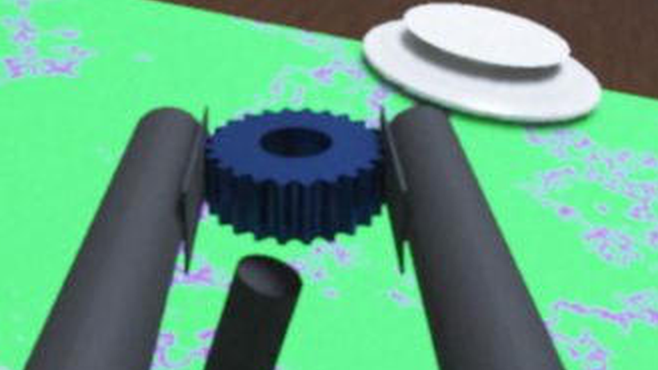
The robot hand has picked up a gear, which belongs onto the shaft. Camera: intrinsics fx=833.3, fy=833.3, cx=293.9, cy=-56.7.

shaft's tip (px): [270, 274]
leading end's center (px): [295, 197]
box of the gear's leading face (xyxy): [214, 161, 376, 240]
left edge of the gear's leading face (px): [217, 190]
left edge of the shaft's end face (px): [236, 262]
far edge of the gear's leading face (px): [305, 161]
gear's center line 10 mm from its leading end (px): [295, 141]
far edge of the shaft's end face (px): [275, 257]
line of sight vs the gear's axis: 62°
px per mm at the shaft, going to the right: 5.8
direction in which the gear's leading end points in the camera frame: [0.00, 0.98, 0.19]
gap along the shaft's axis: 15 mm
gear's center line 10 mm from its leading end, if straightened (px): [313, 143]
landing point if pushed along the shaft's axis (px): [270, 274]
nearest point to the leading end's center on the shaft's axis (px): [295, 197]
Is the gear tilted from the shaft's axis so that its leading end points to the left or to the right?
right
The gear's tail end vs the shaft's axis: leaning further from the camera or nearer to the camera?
nearer
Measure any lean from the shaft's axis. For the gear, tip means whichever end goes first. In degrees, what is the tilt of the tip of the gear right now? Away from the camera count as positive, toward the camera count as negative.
+4°
